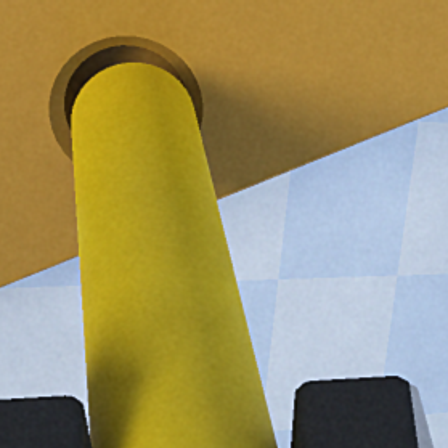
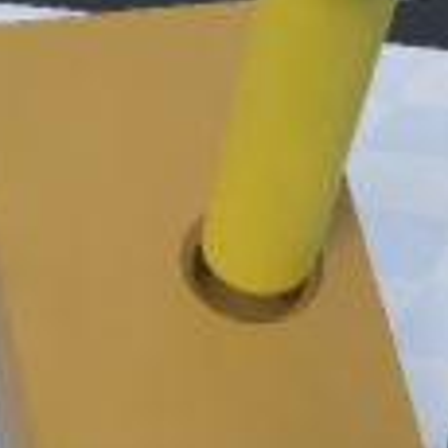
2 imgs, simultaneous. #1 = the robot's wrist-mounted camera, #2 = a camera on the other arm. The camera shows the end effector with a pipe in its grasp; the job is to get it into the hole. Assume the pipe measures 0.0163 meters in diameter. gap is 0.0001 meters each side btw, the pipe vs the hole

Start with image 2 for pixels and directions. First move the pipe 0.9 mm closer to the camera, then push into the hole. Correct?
No. Tilt the pipe's tail end 2.2° closer to the camera, pivoting on its tip. Then make that move, and slide it straight in.
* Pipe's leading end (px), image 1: [133, 123]
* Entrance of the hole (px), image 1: [126, 111]
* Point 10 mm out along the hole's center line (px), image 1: [127, 142]
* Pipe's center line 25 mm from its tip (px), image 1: [146, 206]
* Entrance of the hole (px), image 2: [252, 261]
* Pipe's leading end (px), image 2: [259, 245]
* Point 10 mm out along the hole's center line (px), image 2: [263, 221]
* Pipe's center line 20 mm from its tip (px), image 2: [283, 156]
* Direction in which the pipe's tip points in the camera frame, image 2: [-0.12, 0.47, 0.87]
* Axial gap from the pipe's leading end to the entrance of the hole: 3.0 mm
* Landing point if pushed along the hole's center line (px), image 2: [255, 257]
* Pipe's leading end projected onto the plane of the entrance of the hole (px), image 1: [133, 113]
